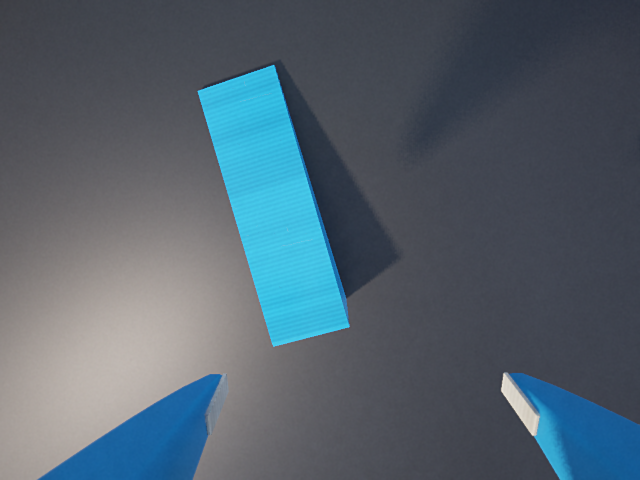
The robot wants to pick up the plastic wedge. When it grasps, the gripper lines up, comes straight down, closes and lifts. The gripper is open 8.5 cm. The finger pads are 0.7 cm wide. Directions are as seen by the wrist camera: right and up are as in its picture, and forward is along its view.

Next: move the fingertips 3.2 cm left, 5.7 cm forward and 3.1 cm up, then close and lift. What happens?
It's held firmly, and lifts cleanly.

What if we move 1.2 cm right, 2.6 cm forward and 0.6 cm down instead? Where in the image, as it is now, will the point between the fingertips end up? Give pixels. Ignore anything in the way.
(387, 371)

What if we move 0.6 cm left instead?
(343, 381)

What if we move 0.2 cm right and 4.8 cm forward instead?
(354, 338)
